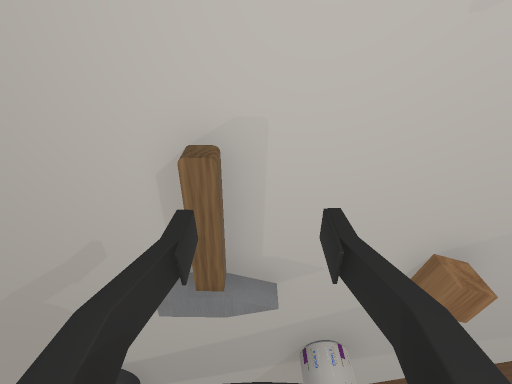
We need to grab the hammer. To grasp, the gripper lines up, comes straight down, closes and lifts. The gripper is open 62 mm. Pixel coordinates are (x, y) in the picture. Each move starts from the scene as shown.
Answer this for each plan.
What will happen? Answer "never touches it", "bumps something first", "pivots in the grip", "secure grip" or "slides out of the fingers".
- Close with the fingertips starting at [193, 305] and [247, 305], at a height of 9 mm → never touches it
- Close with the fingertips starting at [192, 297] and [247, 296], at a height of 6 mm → bumps something first
